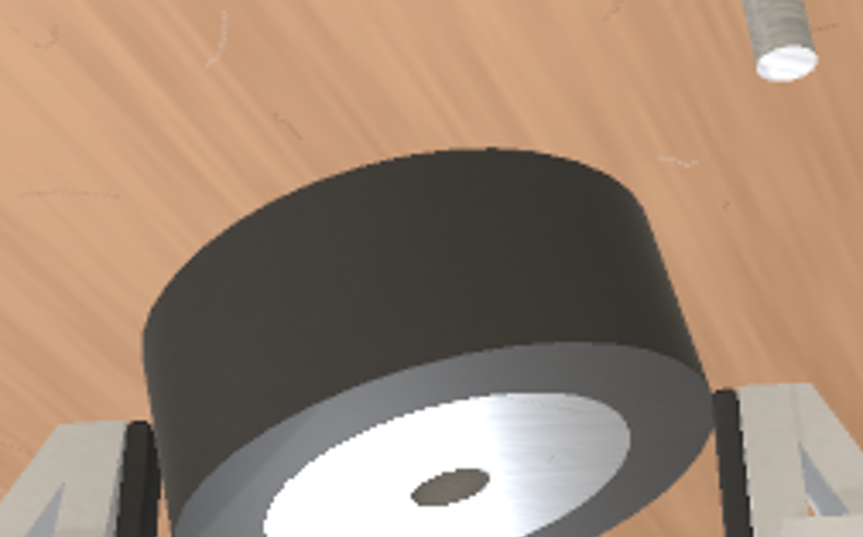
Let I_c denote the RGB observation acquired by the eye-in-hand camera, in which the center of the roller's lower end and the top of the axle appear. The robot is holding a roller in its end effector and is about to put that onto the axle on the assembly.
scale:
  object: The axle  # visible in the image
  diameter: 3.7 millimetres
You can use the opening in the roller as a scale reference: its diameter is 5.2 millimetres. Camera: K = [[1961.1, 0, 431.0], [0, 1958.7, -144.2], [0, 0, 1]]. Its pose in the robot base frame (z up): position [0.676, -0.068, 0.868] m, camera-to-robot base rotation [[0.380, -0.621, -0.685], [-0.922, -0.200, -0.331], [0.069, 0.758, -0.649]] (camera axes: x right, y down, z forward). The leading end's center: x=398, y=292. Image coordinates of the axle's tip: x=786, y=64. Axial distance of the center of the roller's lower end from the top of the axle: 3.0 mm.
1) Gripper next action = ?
Swing the roller's back end 10° left, pivoting on its leading end. Shift the roller 26.7 mm right and 17.1 mm closer to the camera. Then guide it straight on.

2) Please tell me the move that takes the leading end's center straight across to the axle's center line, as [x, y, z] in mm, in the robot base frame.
[28.2, -14.7, 0.0]

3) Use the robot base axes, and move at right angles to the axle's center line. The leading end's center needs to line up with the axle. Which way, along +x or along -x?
+x

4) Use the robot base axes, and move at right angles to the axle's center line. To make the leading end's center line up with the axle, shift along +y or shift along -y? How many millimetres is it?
-y, 14.7 mm

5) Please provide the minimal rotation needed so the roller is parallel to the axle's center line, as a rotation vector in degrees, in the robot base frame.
[-9, -5, 0]

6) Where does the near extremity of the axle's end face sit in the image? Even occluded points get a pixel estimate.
x=787, y=46

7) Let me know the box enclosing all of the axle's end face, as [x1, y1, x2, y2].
[756, 46, 817, 81]

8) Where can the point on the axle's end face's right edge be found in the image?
x=817, y=60

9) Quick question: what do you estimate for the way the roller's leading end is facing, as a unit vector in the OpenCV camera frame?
[-0.24, -0.73, 0.64]

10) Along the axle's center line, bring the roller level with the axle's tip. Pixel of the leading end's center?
x=396, y=253

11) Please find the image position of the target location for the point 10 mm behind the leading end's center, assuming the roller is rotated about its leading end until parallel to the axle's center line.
x=407, y=432
